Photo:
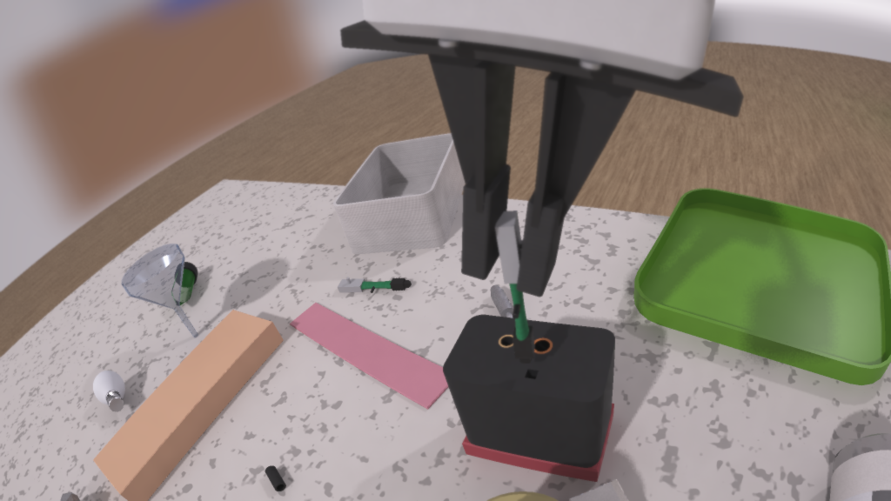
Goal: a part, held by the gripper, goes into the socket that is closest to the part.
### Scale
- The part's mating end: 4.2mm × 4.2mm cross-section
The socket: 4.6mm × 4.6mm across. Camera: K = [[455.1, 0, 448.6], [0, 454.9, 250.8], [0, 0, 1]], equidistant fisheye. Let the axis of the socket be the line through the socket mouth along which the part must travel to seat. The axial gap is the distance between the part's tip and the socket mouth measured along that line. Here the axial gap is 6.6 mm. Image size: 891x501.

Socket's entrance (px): (531, 374)
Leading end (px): (526, 360)
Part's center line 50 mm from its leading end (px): (511, 254)
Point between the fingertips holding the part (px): (509, 268)
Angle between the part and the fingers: 14.5 degrees
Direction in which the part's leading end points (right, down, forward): [0.19, 0.84, 0.50]
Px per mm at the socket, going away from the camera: 1.9
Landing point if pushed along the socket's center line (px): (527, 371)
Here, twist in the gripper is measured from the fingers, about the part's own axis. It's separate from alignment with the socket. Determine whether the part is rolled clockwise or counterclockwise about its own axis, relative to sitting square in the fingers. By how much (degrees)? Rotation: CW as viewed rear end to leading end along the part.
Can't tell exactly from this view: probably between 2.0 degrees counterclockwise and 32.0 degrees counterclockwise. I'd look again from closer, or from another side.
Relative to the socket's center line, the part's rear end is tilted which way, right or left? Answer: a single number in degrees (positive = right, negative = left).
1.3
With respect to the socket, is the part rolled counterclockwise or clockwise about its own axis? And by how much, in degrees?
Unclear from this view: somewhere between 4.0 degrees counterclockwise and 33.0 degrees counterclockwise. I'd look again from closer, or from another side.
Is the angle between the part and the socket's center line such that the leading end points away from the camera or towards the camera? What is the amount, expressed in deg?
Towards, 3.1 degrees
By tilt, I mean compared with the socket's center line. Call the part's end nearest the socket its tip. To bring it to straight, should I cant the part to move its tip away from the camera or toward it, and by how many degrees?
Tip away from the camera, 3.1°
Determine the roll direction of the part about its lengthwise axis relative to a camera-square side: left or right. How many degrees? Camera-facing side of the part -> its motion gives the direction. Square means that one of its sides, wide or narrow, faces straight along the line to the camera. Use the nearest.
Hard to tell from this view: somewhere between 35.0 degrees left and 5.0 degrees left. I'd look again from closer, or from another side.
